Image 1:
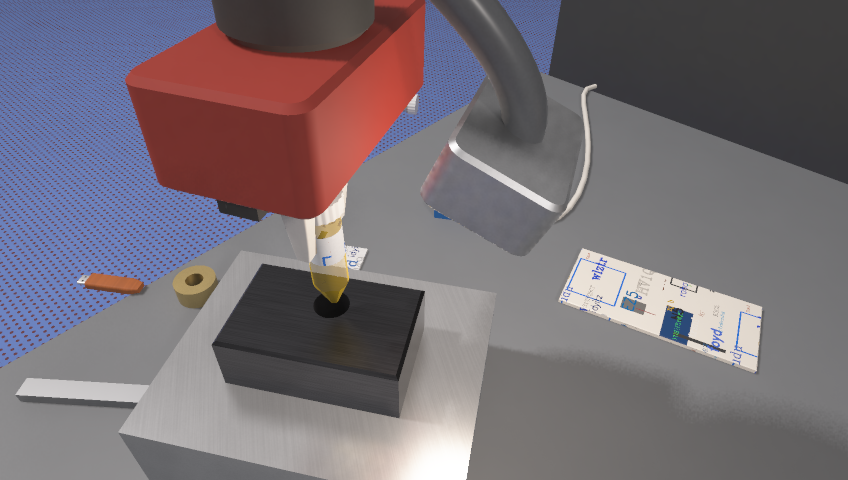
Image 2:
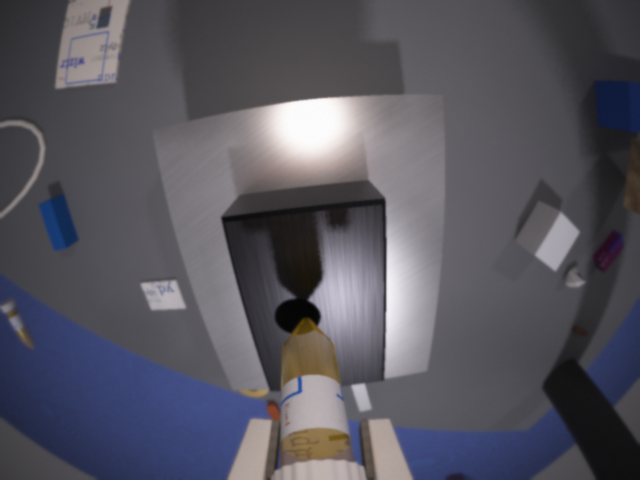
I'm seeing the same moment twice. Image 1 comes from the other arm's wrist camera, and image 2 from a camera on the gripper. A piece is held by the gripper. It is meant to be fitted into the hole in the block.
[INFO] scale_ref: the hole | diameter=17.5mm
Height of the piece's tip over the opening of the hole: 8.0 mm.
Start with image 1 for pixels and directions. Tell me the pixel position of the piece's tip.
[334, 299]
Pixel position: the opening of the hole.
[331, 304]
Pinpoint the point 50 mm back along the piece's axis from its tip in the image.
[320, 220]
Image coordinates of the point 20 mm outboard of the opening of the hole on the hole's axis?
[327, 274]
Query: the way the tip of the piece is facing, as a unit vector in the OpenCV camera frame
[0.00, 0.72, 0.70]
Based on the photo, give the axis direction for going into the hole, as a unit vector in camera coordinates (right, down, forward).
[-0.02, 0.75, 0.66]
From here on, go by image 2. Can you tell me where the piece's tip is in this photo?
[306, 322]
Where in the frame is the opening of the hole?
[297, 317]
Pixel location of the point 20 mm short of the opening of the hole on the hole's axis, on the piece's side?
[295, 354]
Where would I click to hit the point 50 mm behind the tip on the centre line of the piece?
[316, 455]
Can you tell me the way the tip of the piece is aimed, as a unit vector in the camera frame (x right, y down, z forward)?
[-0.08, -0.39, 0.92]
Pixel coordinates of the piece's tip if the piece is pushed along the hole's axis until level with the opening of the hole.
[306, 309]
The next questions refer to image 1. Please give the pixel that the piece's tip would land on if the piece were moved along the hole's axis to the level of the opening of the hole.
[335, 311]
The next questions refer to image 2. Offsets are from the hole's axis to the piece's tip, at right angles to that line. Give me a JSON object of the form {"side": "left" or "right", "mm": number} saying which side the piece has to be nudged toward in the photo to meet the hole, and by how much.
{"side": "left", "mm": 3.2}
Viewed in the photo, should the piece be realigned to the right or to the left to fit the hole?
Left
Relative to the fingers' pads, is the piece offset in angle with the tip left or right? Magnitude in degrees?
left, 5°
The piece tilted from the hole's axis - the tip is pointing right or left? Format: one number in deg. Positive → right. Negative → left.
-3
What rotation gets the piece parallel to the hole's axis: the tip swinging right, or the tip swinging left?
right
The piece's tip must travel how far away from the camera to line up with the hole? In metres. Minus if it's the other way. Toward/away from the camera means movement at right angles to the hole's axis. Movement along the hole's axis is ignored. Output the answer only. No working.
0.0039
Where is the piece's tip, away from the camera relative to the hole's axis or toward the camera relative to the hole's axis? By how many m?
toward, 0.0039 m
